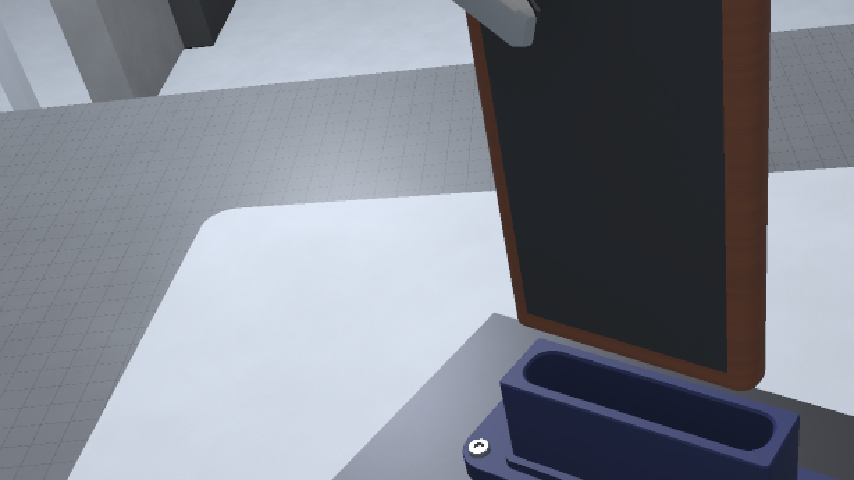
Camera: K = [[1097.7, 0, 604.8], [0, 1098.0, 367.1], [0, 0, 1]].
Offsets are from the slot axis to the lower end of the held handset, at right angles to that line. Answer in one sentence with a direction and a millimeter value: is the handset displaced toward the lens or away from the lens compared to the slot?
It is displaced 2.9 mm away from the lens.
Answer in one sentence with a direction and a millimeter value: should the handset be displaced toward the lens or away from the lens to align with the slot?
It should be displaced 2.9 mm toward the lens.
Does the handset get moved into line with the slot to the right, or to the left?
right
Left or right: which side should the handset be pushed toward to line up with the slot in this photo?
right
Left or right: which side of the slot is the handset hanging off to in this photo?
left
